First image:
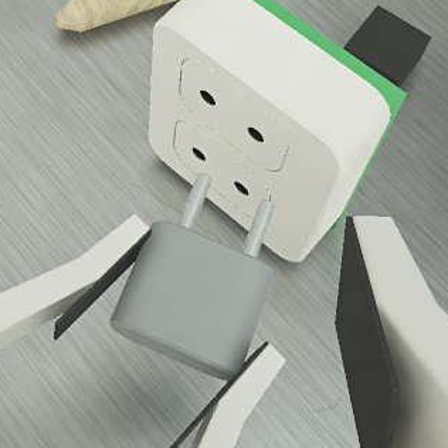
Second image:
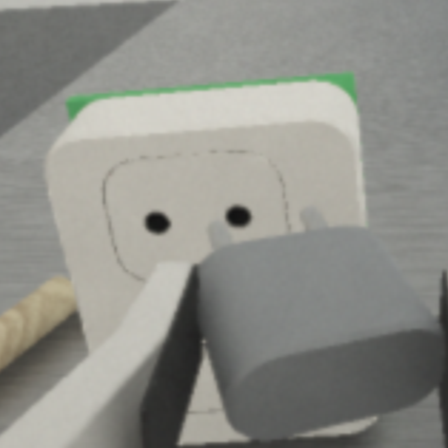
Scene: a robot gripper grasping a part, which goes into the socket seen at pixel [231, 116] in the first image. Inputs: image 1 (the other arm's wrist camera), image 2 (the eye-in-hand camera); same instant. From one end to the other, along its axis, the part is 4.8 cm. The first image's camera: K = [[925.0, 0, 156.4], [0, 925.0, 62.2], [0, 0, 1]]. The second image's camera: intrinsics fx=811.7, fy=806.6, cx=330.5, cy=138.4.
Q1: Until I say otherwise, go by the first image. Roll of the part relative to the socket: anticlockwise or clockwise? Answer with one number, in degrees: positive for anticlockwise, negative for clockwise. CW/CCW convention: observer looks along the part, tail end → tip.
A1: -6

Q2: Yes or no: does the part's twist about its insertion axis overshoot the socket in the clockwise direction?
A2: Yes

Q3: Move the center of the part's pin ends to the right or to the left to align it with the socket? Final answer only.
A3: left

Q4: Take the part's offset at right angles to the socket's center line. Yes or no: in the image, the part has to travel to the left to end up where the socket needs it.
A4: Yes

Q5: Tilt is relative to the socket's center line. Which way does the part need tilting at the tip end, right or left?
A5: Right

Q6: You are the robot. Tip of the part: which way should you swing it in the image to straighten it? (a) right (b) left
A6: a

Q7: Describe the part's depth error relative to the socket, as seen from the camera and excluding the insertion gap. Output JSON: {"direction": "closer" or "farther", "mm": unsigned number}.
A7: {"direction": "closer", "mm": 14.3}

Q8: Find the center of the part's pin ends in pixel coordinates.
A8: (236, 188)

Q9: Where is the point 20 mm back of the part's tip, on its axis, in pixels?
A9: (211, 253)

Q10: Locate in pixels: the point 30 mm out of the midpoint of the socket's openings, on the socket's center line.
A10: (166, 182)

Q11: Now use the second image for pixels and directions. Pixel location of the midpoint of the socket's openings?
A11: (197, 220)

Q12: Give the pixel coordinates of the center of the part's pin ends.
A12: (263, 221)

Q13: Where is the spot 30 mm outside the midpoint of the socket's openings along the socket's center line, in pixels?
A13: (172, 293)

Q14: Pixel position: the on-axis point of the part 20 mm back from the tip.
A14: (291, 277)

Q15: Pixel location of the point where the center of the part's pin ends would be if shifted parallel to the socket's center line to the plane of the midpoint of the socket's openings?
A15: (272, 173)

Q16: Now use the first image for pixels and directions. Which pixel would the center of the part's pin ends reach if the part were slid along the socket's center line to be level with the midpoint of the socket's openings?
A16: (284, 137)
